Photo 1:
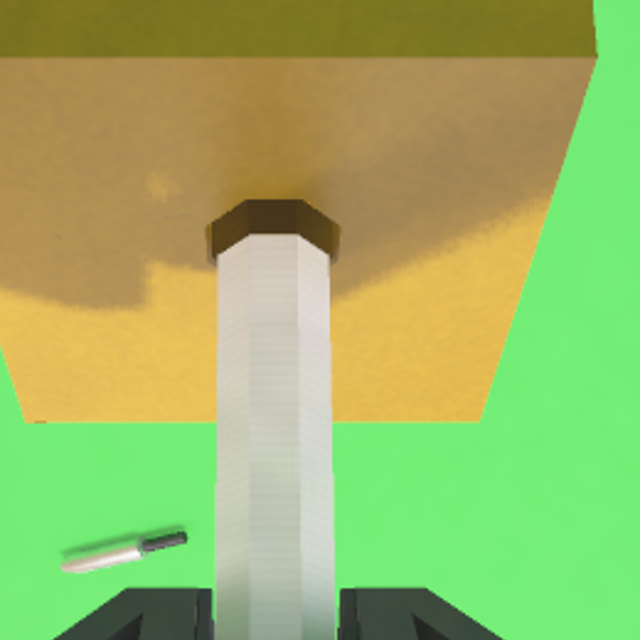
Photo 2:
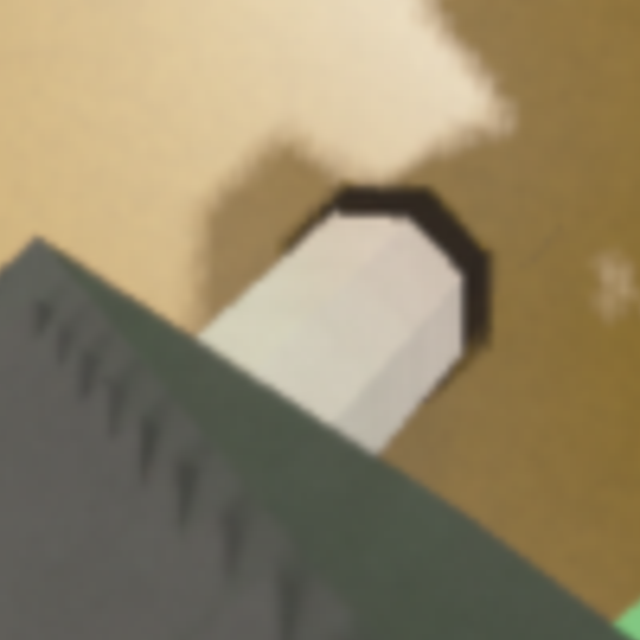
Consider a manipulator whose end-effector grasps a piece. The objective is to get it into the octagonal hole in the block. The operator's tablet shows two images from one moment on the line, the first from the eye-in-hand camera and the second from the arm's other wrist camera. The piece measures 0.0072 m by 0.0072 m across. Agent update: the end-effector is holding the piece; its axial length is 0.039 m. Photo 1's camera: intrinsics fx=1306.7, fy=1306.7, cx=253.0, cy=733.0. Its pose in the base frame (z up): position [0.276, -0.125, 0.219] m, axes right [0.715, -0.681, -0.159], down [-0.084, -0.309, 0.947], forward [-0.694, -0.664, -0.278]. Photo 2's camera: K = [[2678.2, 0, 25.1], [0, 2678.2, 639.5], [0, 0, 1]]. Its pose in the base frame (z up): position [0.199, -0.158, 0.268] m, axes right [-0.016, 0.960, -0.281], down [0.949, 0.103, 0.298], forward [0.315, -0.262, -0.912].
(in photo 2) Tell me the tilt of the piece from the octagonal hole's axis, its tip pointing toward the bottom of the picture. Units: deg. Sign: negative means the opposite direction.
0
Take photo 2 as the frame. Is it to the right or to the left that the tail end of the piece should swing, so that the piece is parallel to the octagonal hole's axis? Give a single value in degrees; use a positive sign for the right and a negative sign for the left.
0
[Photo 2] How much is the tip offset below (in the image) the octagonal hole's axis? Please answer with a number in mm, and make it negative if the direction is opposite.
0.0
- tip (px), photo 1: (273, 264)
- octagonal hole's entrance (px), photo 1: (272, 244)
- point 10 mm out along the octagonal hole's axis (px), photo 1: (273, 377)
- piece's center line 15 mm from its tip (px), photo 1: (274, 470)
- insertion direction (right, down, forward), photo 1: [0.00, -0.96, 0.28]
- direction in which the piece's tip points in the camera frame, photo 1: [0.00, -0.96, 0.28]
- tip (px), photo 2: (372, 305)
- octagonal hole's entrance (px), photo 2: (383, 292)
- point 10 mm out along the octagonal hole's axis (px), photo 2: (307, 371)
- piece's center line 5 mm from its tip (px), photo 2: (335, 344)
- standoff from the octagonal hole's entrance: 1.6 mm
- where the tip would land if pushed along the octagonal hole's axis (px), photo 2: (384, 294)
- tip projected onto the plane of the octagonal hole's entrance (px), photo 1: (272, 243)
